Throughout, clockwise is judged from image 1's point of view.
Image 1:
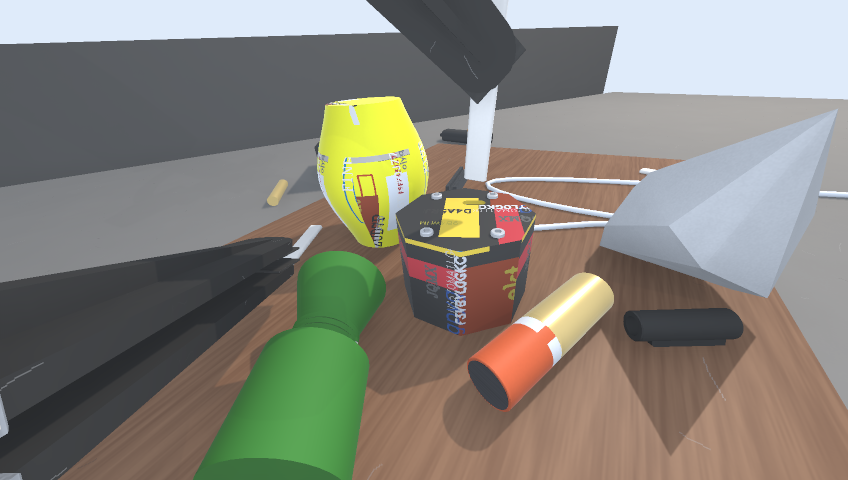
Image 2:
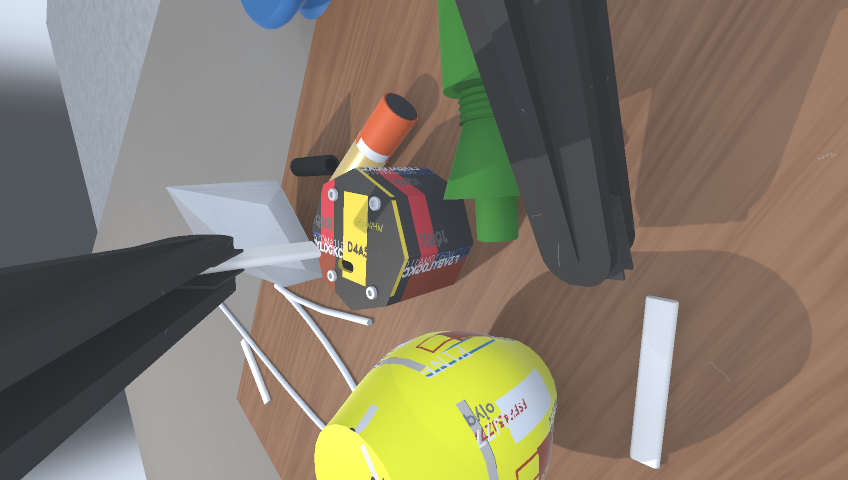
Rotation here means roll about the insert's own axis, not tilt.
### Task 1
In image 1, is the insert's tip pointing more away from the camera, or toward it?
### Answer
away
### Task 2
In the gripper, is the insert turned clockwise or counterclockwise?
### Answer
clockwise
